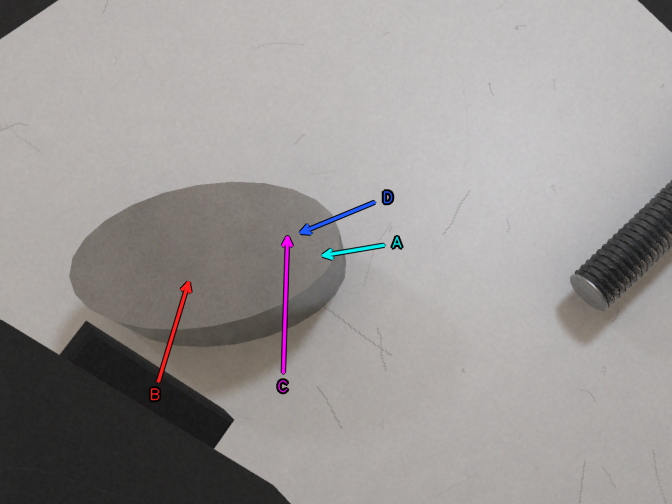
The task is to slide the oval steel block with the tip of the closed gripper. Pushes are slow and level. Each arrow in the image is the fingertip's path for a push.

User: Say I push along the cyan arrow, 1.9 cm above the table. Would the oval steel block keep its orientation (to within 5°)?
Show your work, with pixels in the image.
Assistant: The push goes from (383, 245) to (323, 255).
In the image, it goes mostly left.
The center of mass is at (218, 268).
The push's line passes through the center of mass.
Pushing left, through the center of mass, slides it with almost no turn.
Answer: Yes
